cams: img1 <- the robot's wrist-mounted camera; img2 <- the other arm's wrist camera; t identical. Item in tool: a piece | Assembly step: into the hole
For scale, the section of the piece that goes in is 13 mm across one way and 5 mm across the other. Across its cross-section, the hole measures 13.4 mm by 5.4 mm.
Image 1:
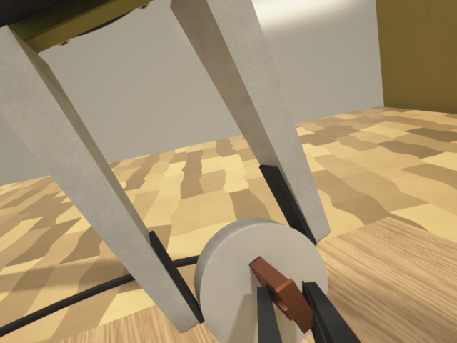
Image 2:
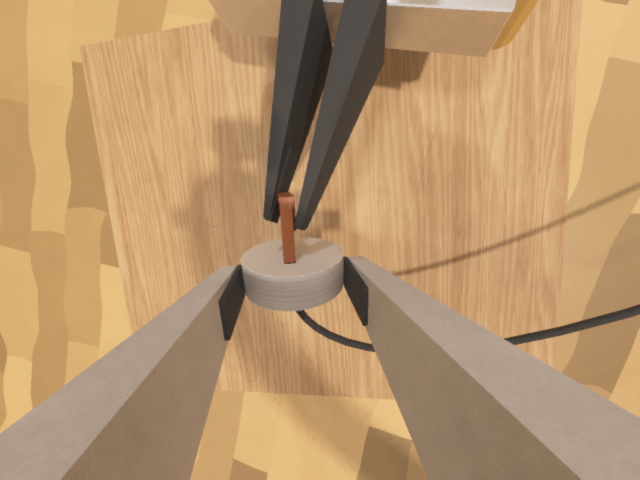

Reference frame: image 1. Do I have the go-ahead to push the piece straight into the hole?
Yes. It's lined up and straight, so slide it straight in.
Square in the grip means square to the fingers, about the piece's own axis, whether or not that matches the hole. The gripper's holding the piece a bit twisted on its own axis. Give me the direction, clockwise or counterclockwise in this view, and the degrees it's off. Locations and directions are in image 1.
Counterclockwise, 27.6°
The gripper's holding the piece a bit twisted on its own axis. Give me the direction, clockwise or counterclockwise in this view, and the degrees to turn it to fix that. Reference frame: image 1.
Clockwise, 27.6°
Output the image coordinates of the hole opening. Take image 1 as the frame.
[263, 274]
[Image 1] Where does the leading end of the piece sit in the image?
[264, 274]
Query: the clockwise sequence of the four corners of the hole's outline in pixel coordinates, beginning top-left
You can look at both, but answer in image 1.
[248, 264], [260, 255], [279, 285], [267, 294]
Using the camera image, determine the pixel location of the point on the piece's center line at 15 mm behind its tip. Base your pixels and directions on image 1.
[280, 289]
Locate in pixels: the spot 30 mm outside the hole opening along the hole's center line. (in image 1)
[300, 308]
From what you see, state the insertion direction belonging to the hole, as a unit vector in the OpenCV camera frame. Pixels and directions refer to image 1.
[-0.23, -0.02, 0.97]
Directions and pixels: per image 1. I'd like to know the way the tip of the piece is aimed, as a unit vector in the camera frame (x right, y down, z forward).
[-0.23, -0.02, 0.97]
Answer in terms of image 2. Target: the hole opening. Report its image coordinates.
[289, 257]
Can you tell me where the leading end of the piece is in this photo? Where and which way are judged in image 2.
[289, 257]
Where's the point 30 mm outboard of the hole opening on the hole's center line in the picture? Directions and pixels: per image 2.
[284, 192]
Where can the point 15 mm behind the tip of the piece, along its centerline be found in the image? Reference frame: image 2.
[286, 226]
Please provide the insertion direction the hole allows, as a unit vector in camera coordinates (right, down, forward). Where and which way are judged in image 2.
[0.02, 0.94, 0.33]
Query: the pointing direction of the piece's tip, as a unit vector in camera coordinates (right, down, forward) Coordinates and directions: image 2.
[0.02, 0.94, 0.33]
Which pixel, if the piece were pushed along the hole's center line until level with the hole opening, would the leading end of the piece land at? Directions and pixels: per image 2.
[289, 257]
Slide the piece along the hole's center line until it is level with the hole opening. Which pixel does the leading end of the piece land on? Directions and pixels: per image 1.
[264, 274]
